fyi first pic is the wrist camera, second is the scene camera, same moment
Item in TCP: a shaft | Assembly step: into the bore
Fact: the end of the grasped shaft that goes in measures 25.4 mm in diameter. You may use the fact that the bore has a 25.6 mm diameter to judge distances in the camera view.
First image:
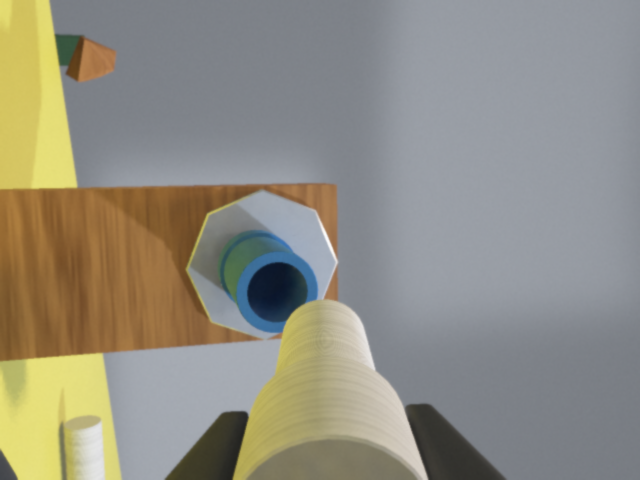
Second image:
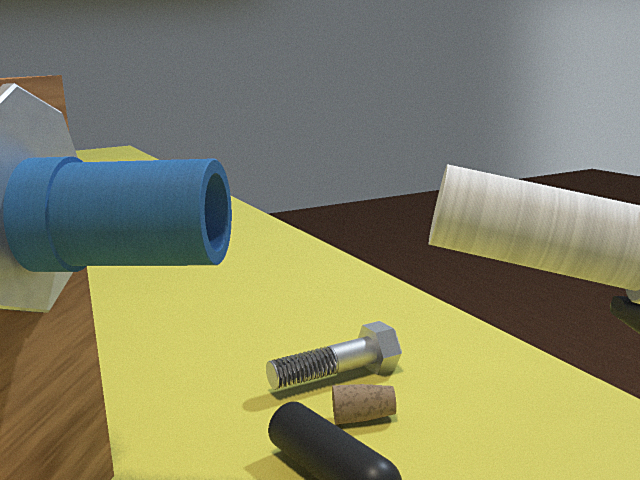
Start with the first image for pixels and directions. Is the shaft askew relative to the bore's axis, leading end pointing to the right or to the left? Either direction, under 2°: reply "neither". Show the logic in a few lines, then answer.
Leading end at (323, 340)
50 mm back along its center line: (326, 405)
If it were straight, that would be at (379, 401)
The difference has a component of 50.9 px to the left
At about 4.26 px/mm, that's 50.9 / 4.26 = 11.9 mm
Its tail end leans asin(11.9 / 50) = 14° that way, so its leading end points to the right
Answer: right

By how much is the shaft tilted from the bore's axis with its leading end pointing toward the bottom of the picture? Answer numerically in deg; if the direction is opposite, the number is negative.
-1

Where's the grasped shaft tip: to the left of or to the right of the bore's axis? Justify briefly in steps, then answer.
Leading end at (323, 340), bore at (277, 292)
Gap along the axis ≈ 71.2 mm
Pushed straight in, it lands at (280, 292)
Its miss has a component of 3.1 px to the right
Scale that way ≈ 2.38 px/mm
Offset = 3.1 / 2.38 = 1.3 mm
Answer: right

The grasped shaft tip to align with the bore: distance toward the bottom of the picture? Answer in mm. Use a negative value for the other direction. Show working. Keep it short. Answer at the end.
Leading end at (323, 340), bore at (277, 292)
Gap along the axis ≈ 71.2 mm
Pushed straight in, it lands at (280, 292)
Its miss has a component of 0.4 px toward the bottom of the picture
Scale that way ≈ 2.36 px/mm
Offset = 0.4 / 2.36 = 0.2 mm
Answer: -0.2

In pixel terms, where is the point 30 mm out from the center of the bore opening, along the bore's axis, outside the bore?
(292, 308)

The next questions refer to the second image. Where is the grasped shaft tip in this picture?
(437, 204)

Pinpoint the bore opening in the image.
(217, 212)

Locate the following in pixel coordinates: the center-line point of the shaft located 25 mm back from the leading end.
(518, 222)

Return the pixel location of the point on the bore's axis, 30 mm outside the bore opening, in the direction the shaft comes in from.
(307, 210)

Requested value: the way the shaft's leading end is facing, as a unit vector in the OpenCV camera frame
[-0.97, -0.22, 0.10]

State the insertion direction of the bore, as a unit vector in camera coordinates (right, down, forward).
[-0.99, 0.01, 0.17]

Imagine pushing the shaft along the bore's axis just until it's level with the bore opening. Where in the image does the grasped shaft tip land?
(216, 208)

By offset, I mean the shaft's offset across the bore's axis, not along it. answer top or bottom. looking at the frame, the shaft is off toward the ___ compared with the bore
top
